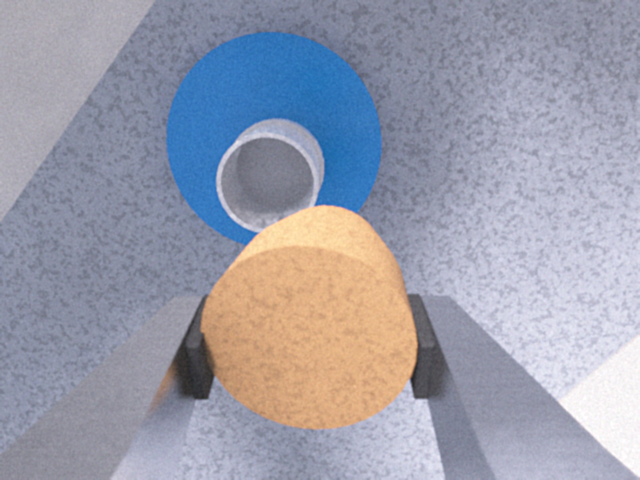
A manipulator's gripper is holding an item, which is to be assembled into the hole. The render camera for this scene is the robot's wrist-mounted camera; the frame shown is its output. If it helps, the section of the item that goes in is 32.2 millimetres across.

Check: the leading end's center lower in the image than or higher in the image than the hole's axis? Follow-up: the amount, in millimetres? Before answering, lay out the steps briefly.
Leading end at [327, 259], hole at [267, 184]
Gap along the axis ≈ 69.4 mm
Pushed straight in, it lands at [325, 192]
Its miss has a component of 7.7 px toward the bottom of the picture
Scale that way ≈ 2.81 px/mm
Offset = 7.7 / 2.81 = 2.7 mm
Final answer: Lower, 2.7 mm
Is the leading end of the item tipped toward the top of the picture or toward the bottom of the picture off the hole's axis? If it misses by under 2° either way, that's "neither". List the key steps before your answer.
Leading end at [327, 259]
30 mm back along its center line: [308, 338]
If it were straight, that would be at [328, 323]
The difference has a component of 15.9 px toward the bottom of the picture
At about 5.64 px/mm, that's 15.9 / 5.64 = 2.8 mm
Its rear end leans asin(2.8 / 30) = 5° that way, so its leading end points toward the top of the picture
Final answer: Up
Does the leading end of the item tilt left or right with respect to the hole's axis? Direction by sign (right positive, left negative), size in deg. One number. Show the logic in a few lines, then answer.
Leading end at [327, 259]
30 mm back along its center line: [308, 338]
If it were straight, that would be at [328, 323]
The difference has a component of 20.6 px left
At about 6.29 px/mm, that's 20.6 / 6.29 = 3.3 mm
Its rear end leans asin(3.3 / 30) = 6° that way, so its leading end points right
Final answer: 6
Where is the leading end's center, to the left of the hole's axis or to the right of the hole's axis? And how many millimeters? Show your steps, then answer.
Leading end at [327, 259], hole at [267, 184]
Gap along the axis ≈ 69.4 mm
Pushed straight in, it lands at [325, 192]
Its miss has a component of 57.9 px right
Scale that way ≈ 2.85 px/mm
Offset = 57.9 / 2.85 = 20.3 mm
Final answer: Right, 20.3 mm
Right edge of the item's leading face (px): [383, 262]
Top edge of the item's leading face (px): [326, 205]
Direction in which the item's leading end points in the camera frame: [0.11, -0.39, 0.91]
